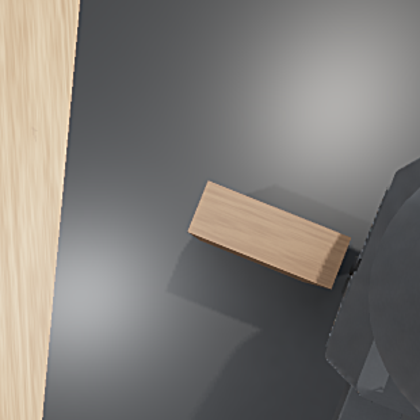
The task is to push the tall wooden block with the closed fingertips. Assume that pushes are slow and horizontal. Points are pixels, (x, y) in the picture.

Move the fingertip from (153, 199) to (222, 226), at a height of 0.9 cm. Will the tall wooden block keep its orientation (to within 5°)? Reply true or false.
true
